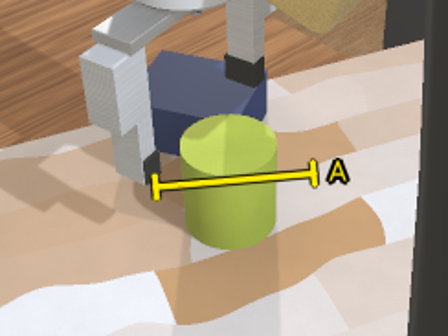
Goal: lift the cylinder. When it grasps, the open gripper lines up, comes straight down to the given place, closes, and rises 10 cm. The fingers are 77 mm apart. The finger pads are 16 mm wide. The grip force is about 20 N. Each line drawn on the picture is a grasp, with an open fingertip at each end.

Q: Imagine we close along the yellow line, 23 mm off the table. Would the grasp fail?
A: No.
